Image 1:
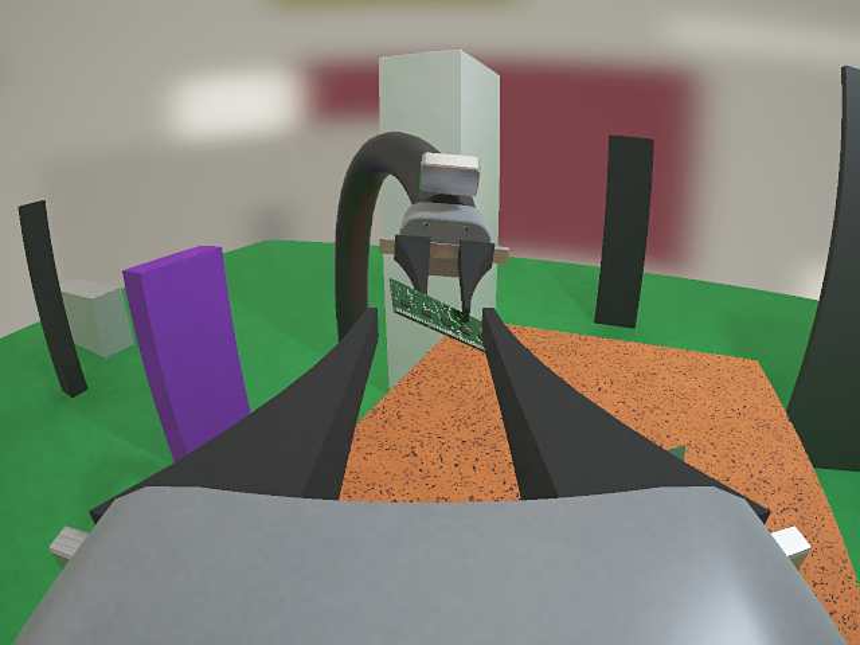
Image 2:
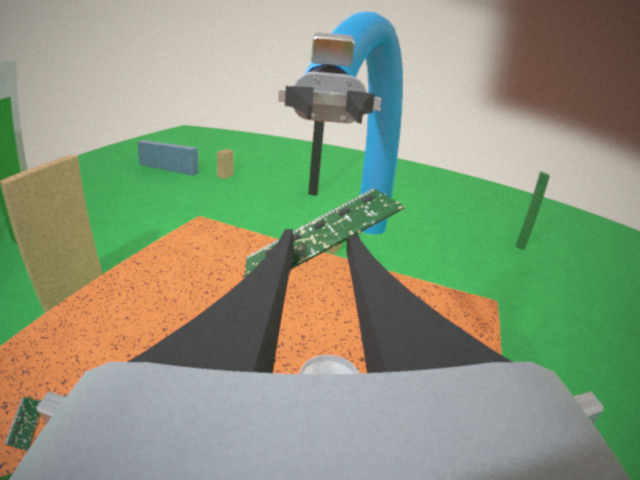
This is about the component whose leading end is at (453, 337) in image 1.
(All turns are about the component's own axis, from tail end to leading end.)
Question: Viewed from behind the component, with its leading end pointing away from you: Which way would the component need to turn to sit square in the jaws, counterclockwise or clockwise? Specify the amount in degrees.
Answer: Clockwise, 27°
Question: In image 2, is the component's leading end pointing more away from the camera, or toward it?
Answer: Away
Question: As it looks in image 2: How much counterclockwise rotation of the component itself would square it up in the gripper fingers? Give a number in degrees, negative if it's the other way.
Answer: -27
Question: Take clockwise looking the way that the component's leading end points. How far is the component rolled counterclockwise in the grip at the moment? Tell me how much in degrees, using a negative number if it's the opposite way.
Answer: 27
